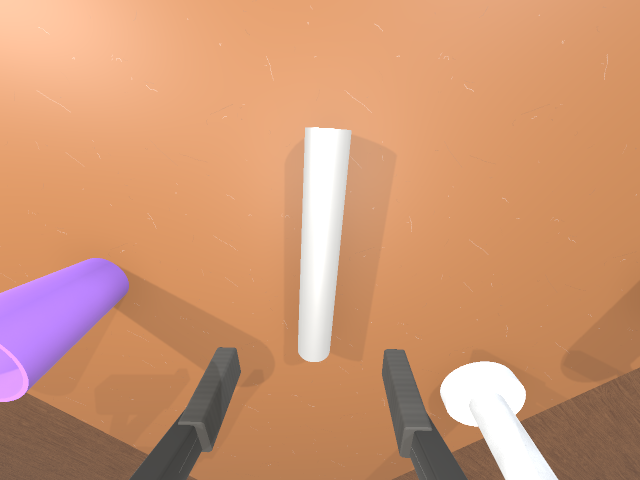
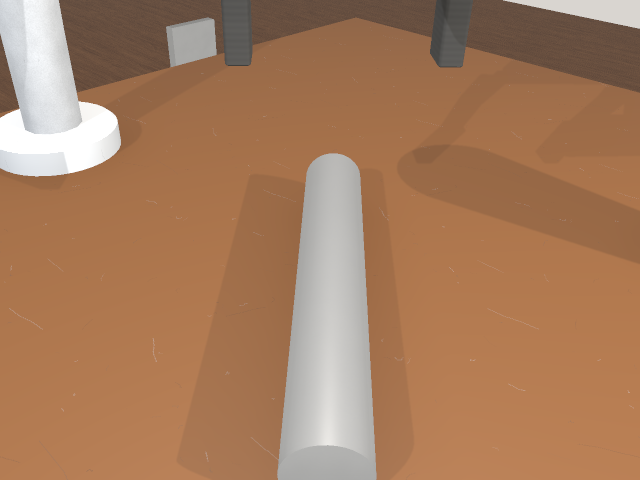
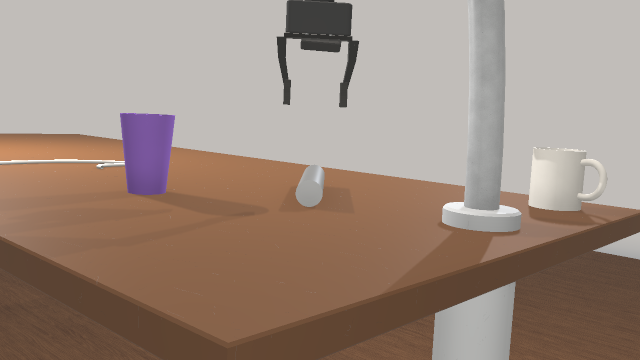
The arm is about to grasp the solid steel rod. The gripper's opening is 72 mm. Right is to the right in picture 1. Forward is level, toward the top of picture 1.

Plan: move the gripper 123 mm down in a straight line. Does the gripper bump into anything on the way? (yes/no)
no
